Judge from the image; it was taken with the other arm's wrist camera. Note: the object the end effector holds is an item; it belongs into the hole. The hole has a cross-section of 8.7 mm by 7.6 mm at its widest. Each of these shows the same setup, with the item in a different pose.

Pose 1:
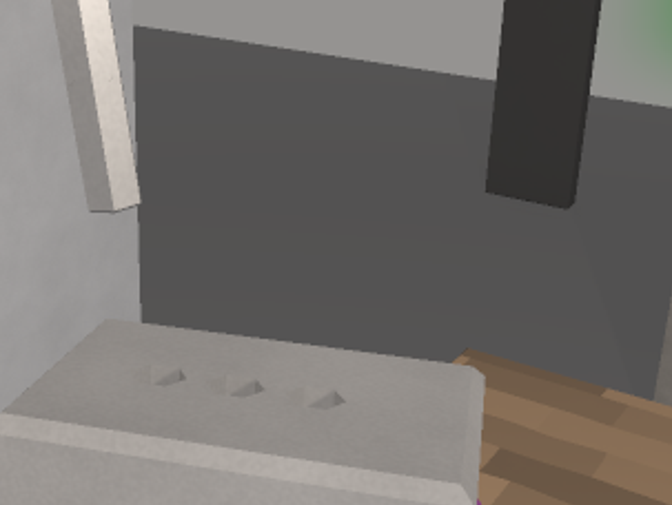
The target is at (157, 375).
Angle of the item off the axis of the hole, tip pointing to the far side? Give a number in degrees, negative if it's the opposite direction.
3

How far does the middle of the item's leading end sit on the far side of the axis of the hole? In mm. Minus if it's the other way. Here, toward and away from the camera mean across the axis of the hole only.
-1.0
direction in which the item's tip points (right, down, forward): [0.14, 0.94, 0.32]

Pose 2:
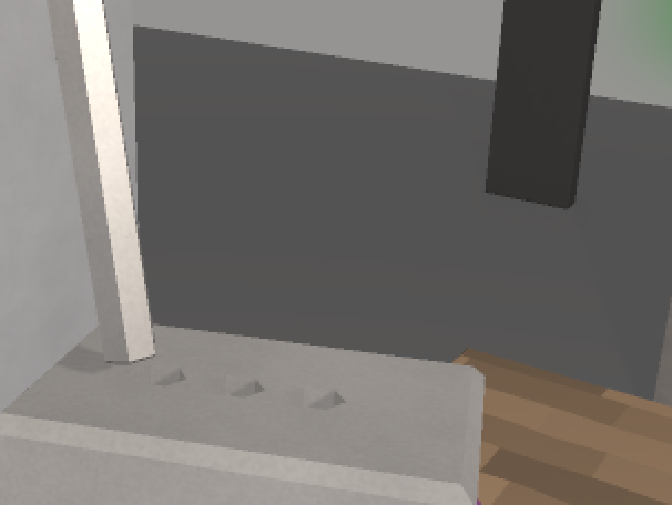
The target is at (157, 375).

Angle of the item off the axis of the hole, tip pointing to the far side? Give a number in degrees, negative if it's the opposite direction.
-4

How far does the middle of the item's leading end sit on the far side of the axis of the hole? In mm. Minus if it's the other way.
-1.6
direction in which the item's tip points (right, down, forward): [0.13, 0.97, 0.20]

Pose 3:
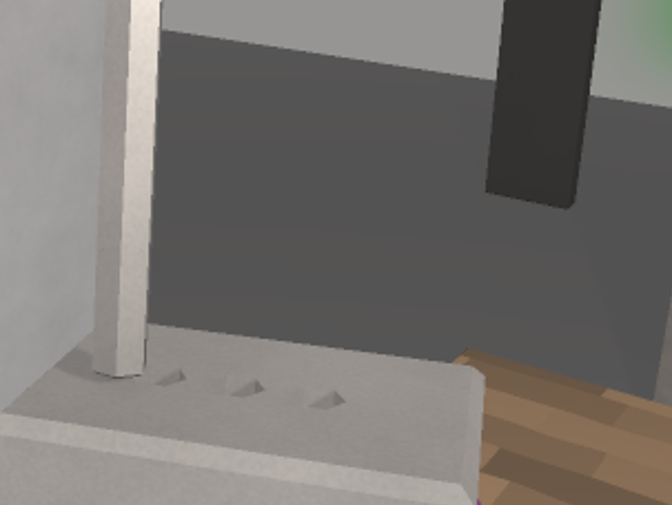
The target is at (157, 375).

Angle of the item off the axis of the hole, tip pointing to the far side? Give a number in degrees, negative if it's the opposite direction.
-3

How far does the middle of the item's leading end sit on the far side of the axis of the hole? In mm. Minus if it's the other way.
-2.1
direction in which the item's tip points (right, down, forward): [-0.06, 0.98, 0.21]

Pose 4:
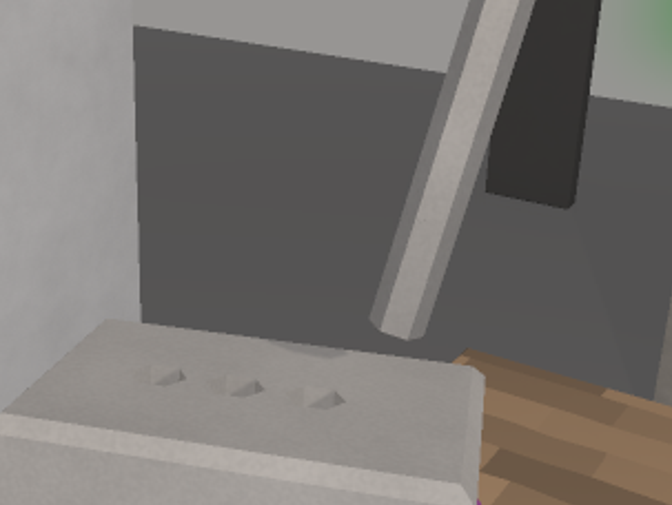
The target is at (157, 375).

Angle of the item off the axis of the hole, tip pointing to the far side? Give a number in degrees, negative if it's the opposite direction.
3

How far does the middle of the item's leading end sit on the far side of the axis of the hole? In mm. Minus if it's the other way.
7.3
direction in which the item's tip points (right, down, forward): [-0.24, 0.92, 0.31]

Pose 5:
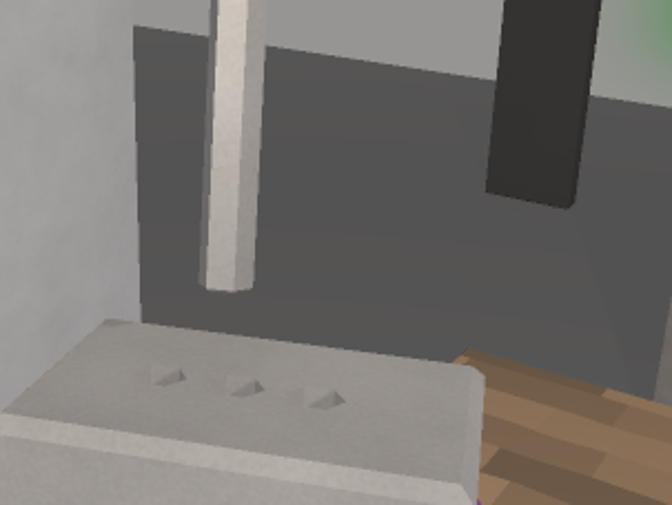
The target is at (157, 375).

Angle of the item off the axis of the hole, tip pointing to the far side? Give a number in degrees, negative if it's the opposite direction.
-6

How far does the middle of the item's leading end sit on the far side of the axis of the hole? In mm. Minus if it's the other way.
7.0
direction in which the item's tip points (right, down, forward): [-0.04, 0.99, 0.16]
